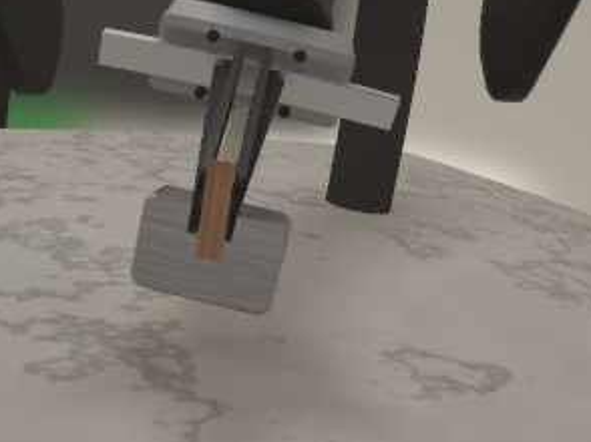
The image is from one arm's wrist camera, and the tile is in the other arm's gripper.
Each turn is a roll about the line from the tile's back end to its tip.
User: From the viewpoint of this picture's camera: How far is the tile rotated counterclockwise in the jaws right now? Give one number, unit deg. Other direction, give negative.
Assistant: 5
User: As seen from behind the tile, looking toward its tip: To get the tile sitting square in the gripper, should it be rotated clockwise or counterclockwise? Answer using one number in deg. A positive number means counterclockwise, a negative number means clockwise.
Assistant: 5
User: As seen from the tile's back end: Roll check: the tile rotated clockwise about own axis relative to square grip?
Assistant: Yes
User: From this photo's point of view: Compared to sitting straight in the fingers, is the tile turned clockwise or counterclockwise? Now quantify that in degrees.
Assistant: 5 deg counterclockwise
